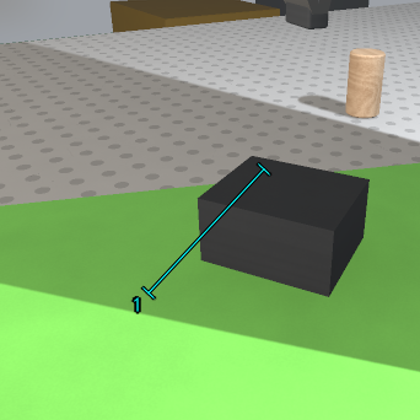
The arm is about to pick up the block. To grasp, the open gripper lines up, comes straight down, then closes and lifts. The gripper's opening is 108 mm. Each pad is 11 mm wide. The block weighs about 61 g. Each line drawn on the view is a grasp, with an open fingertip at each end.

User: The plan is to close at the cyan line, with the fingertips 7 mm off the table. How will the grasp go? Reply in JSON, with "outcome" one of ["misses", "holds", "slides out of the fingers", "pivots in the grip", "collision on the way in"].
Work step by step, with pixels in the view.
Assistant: Open fingertips: [148, 293] and [263, 169]
Way in: clear.
The fingers overlap it by 21 mm from their tips.
Width at the pads: 44 mm
Once gripped, the pads press on it about 5° from head-on.
Weight: about 61 g
Center of mass: [286, 219], 27 mm horizontally from the middle of where it's gripped
The pads can hold that.
Answer: {"outcome": "holds"}
